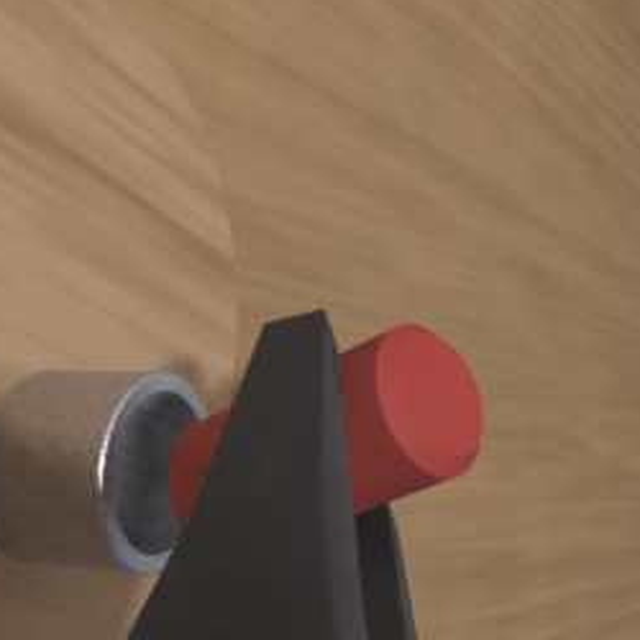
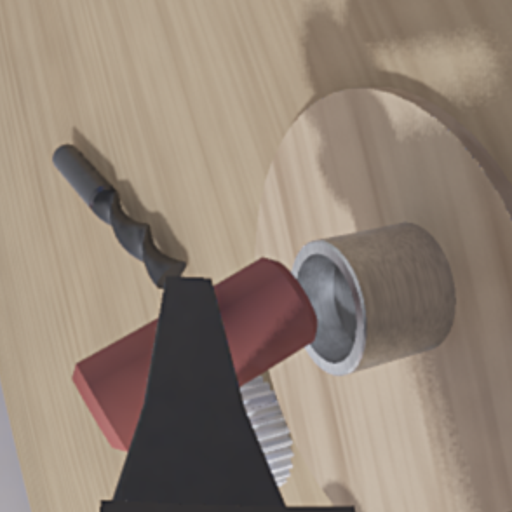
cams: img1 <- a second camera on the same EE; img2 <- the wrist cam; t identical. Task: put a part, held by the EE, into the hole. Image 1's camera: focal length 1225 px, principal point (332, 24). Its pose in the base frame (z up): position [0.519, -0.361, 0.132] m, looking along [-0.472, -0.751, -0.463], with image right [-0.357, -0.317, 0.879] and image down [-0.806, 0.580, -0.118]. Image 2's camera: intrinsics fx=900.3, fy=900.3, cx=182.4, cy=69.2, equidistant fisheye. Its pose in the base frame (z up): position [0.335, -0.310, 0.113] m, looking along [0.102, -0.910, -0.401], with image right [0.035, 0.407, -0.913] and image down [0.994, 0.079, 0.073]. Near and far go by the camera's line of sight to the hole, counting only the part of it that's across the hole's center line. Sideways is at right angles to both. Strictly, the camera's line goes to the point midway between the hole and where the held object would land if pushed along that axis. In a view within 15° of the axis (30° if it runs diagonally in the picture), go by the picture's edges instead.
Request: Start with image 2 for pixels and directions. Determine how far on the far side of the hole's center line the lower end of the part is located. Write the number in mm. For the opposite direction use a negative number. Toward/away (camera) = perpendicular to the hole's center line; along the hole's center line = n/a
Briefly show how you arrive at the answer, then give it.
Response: Image 2: leading end at (295, 294), hole at (324, 308)
Image 1: leading end at (211, 492), hole at (161, 471)
Let g be the gap along the axis, d the offset away from image 2's camera, and s the offset downward in image 2
s ≈ -3.9 mm
In image 2 it looks 4.6 mm out along the axis: 0.86 g + 0.5 d + 0.01 s = 4.6
In image 1 it looks 2.2 mm across the axis (down is positive): -0.98 d - 0.18 s = 2.2
Solving: g = 6.3 mm, d = -1.5 mm
=> -1.5
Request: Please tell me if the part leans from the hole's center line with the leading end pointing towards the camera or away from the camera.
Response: towards
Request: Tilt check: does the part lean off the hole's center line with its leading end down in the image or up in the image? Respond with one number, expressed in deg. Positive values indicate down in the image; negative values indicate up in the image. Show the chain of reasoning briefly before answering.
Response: Leading end at (295, 294)
30 mm back along its center line: (155, 377)
If it were straight, that would be at (144, 325)
The difference has a component of 54.6 px down in the image
At about 5.64 px/mm, that's 54.6 / 5.64 = 9.7 mm
Its tail end leans asin(9.7 / 30) = 19° that way, so its leading end points up in the image
=> -19
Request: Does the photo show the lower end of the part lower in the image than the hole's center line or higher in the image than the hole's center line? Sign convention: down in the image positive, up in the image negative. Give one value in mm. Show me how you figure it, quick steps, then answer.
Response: Leading end at (295, 294), hole at (324, 308)
Gap along the axis ≈ 6.2 mm
Pushed straight in, it lands at (324, 288)
Its miss has a component of 20.3 px up in the image
Scale that way ≈ 5.25 px/mm
Offset = 20.3 / 5.25 = 3.9 mm
=> -3.9
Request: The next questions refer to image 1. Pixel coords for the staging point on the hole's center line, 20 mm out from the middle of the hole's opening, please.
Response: (285, 479)
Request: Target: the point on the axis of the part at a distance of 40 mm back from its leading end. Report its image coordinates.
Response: (424, 401)
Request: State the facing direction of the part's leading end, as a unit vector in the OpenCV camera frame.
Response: [-0.69, 0.48, 0.54]
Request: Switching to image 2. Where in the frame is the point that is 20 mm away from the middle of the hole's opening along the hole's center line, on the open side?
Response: (230, 330)
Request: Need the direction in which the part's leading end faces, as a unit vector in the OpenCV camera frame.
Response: [0.86, -0.45, 0.24]
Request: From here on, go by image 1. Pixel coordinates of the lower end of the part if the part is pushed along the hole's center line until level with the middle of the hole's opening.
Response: (174, 489)
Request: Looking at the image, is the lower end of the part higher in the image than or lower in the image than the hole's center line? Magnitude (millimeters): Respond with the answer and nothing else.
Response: lower, 2.2 mm
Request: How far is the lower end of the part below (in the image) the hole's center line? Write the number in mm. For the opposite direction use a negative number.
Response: 2.2
